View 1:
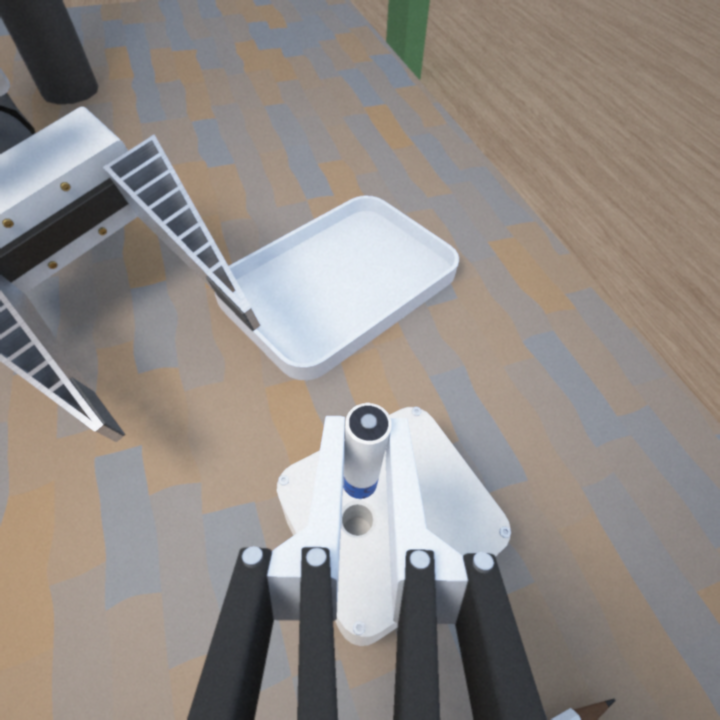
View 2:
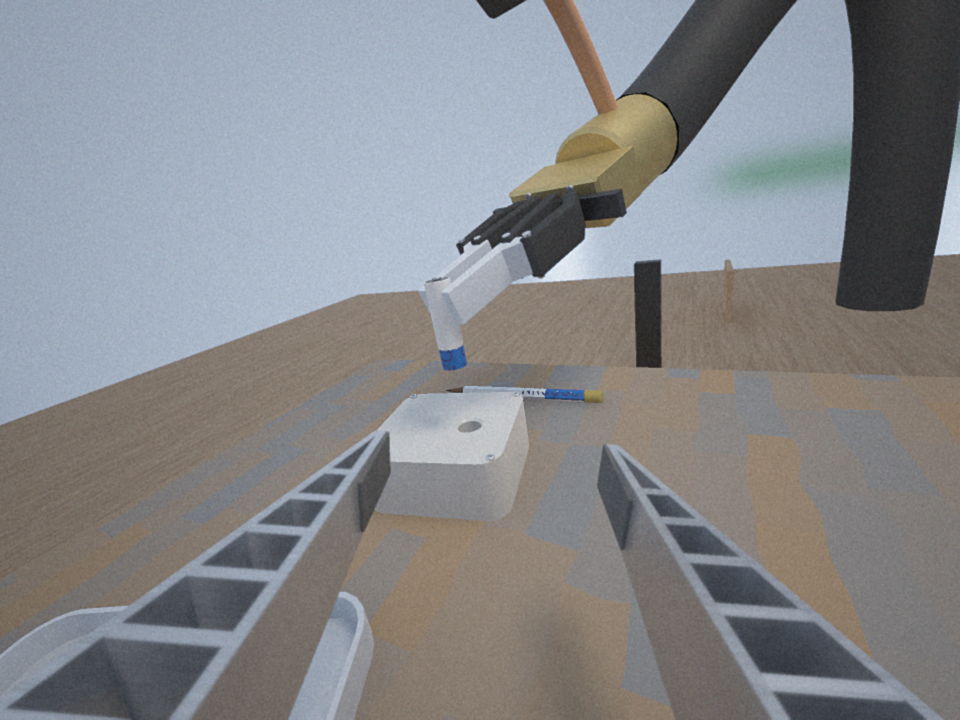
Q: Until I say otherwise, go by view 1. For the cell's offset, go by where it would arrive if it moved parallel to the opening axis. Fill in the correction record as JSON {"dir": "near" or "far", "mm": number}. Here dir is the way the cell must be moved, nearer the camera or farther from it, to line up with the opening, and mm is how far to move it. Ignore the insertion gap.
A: {"dir": "near", "mm": 2}
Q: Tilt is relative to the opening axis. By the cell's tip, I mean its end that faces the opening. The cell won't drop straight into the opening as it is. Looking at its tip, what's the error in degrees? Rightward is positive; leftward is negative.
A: -2°
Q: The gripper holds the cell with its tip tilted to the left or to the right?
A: The tip is tilted to the left.
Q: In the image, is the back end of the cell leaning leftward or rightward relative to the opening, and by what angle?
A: Rightward, 2°
